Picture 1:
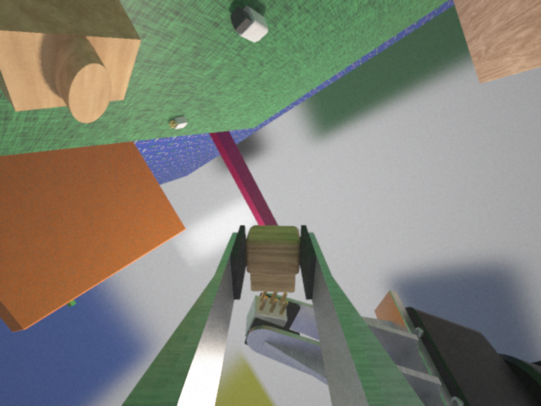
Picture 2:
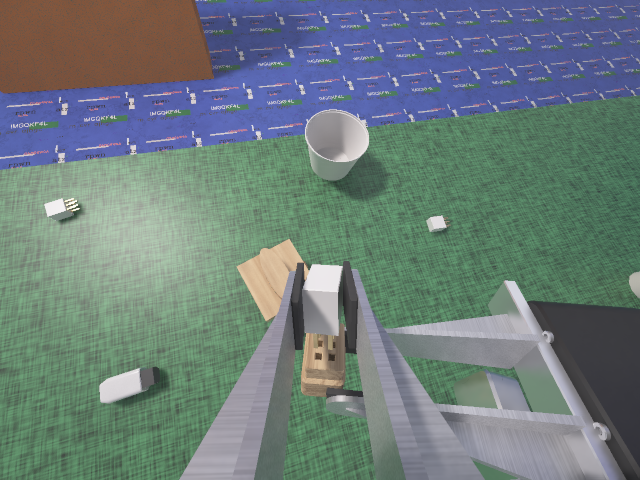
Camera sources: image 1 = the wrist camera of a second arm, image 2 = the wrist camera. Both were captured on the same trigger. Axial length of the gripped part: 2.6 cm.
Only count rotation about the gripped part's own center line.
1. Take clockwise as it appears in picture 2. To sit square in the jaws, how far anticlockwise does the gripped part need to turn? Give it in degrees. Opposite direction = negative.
+10
